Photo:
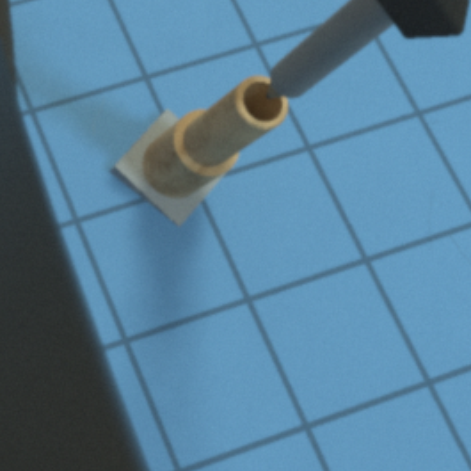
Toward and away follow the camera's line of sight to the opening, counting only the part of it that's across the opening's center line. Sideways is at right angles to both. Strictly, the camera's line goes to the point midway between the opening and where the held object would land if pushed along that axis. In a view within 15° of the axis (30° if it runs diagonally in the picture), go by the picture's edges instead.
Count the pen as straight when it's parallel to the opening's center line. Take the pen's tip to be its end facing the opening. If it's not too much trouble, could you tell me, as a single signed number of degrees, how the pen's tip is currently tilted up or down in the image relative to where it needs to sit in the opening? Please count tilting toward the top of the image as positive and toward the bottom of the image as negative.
-1.6°
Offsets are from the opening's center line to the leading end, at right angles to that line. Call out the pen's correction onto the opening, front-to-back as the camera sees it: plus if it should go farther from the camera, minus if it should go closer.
+0.7 mm
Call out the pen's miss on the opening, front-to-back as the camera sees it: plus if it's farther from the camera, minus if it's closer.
-0.7 mm
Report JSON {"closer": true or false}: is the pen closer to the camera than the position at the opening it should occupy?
{"closer": true}
